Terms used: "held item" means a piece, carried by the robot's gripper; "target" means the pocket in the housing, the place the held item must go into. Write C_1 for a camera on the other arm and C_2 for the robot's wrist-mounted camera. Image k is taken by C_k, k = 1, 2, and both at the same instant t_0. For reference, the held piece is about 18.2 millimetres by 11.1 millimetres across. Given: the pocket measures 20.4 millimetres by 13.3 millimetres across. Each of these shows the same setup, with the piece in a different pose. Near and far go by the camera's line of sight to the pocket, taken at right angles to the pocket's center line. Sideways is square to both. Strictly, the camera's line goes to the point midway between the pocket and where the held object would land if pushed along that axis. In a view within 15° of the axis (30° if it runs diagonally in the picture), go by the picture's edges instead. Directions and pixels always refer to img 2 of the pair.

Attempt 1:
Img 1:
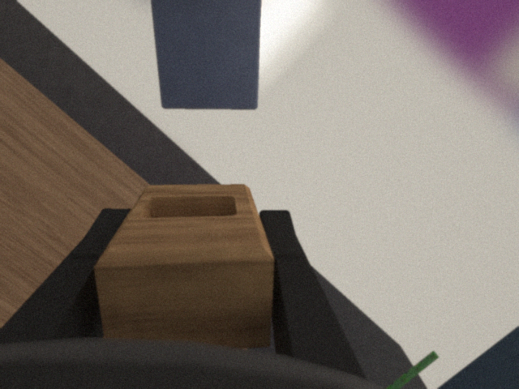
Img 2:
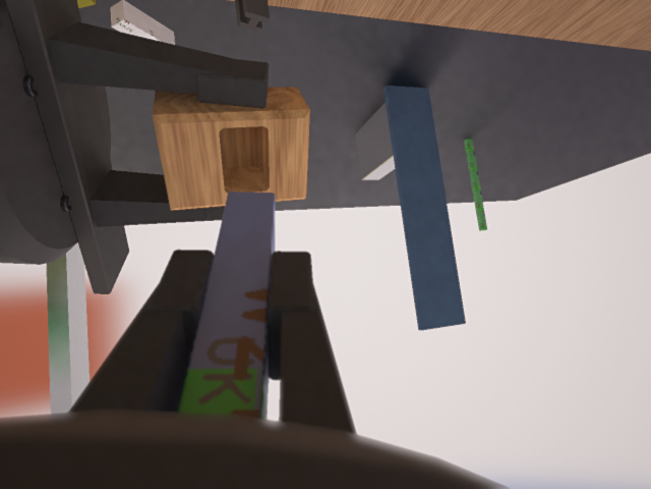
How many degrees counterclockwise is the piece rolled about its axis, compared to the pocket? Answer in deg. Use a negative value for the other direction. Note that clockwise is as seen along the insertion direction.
0
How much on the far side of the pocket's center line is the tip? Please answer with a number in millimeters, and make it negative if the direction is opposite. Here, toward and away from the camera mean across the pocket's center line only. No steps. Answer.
4.8
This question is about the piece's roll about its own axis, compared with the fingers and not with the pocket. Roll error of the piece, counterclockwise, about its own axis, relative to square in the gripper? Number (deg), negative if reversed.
0
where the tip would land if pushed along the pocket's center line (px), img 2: [243, 177]
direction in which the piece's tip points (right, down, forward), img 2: [-0.06, -0.62, 0.78]
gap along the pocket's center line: 22.8 mm

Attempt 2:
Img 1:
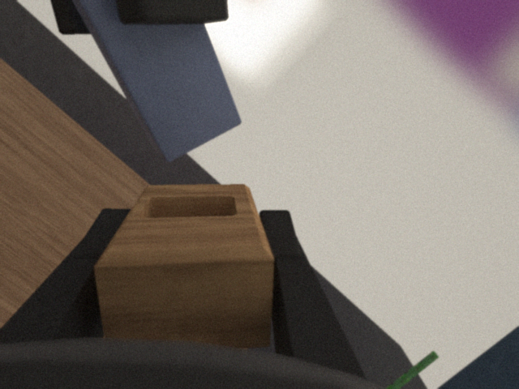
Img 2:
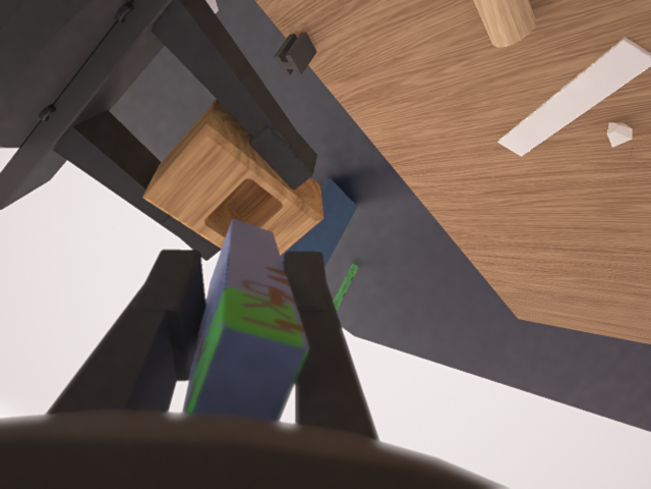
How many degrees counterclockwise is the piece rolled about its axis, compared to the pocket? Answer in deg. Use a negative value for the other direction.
21
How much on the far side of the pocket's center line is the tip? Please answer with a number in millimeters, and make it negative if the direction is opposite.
3.2
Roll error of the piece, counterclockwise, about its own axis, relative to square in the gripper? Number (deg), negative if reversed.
-20
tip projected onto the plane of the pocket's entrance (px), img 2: [246, 224]
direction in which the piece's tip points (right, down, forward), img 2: [-0.19, -0.25, 0.95]
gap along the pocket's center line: 14.9 mm

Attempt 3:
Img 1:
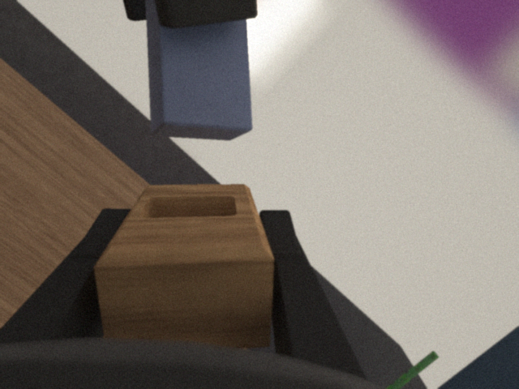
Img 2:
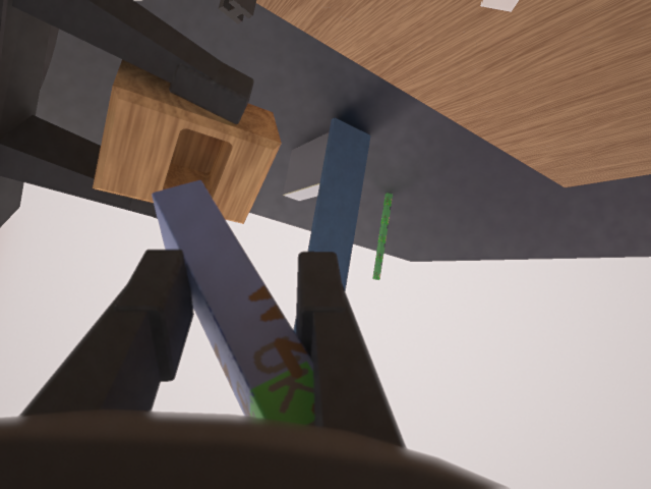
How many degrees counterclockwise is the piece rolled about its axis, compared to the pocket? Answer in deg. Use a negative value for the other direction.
23
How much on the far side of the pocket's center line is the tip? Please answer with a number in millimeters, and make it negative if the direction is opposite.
2.3
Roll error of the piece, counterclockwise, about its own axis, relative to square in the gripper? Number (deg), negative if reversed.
-3
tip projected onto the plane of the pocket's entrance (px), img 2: [183, 175]
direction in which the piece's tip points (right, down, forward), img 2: [-0.52, -0.67, 0.52]
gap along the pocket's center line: 16.7 mm

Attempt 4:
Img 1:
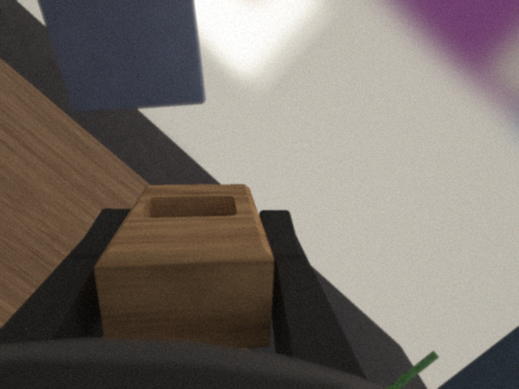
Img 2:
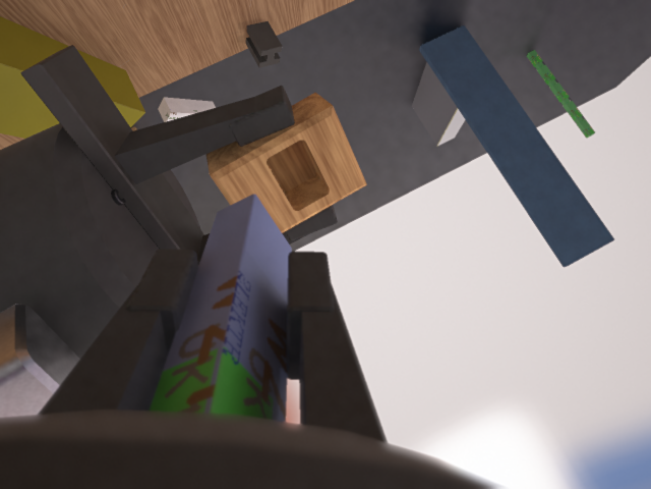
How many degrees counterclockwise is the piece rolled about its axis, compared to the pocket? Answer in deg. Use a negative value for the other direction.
2
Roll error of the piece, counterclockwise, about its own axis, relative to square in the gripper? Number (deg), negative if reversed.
30
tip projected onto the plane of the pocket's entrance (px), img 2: [243, 192]
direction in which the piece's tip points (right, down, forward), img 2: [-0.05, -0.54, 0.84]
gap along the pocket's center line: 24.2 mm

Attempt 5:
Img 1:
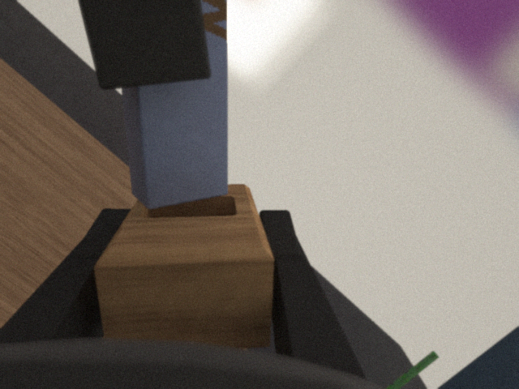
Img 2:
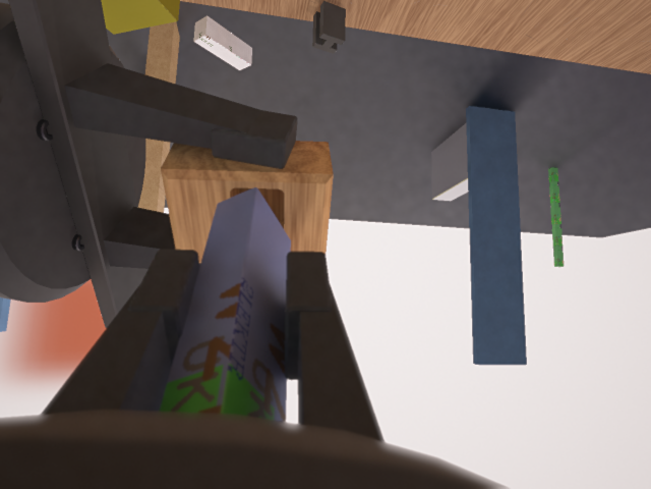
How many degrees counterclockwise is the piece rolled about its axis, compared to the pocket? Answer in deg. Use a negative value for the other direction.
28
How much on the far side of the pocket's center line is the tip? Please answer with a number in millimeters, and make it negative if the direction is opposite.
-1.9
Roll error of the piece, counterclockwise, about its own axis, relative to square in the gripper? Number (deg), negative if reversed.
28
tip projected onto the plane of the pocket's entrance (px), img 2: [256, 216]
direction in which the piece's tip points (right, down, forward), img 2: [-0.05, -0.62, 0.78]
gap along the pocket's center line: 2.8 mm
